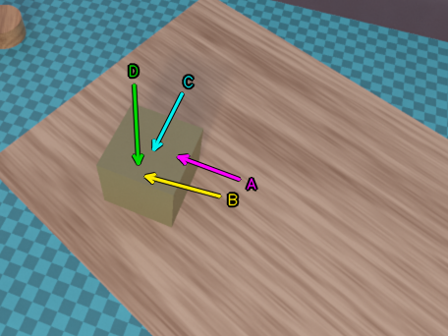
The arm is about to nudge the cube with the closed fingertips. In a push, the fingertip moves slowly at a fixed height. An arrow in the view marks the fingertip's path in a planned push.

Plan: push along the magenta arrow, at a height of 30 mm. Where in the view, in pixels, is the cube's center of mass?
[151, 165]

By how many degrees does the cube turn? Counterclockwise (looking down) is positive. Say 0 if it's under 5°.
20
